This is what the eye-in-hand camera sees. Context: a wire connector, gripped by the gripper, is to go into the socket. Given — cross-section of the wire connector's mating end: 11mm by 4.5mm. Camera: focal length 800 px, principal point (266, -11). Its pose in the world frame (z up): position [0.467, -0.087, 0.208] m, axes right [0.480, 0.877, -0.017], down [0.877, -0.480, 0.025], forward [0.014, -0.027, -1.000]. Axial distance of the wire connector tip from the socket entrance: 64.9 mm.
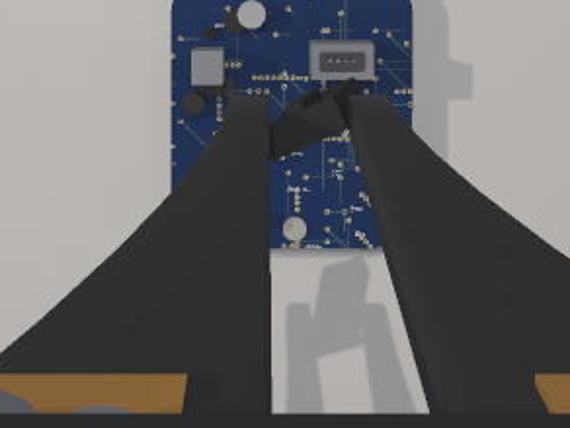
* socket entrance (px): (342, 62)
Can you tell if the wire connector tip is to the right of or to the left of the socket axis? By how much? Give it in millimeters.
6.9 mm left
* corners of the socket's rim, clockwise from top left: (319, 51), (365, 51), (365, 72), (319, 72)
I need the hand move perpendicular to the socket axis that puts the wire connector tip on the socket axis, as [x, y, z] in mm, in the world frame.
[4.1, 5.7, 0.0]
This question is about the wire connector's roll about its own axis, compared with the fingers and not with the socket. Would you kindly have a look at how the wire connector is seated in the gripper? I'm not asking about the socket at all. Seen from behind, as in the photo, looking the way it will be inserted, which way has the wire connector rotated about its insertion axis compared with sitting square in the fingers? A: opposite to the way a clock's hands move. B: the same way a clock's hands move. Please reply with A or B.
A
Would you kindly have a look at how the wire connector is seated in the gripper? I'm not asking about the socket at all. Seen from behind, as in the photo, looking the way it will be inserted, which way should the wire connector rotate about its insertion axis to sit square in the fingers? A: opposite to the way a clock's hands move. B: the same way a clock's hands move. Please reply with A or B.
B
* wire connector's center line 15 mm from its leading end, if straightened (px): (337, 116)
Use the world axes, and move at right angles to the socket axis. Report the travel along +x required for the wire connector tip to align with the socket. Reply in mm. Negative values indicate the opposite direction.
4.1
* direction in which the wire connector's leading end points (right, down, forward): [0.26, -0.05, 0.96]
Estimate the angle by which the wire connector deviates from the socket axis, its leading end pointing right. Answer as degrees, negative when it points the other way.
14
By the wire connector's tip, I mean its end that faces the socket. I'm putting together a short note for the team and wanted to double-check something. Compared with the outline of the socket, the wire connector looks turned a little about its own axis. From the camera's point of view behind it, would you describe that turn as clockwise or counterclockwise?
Counterclockwise
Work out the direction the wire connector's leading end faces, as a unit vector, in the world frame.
[0.10, 0.22, -0.97]
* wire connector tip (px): (331, 100)
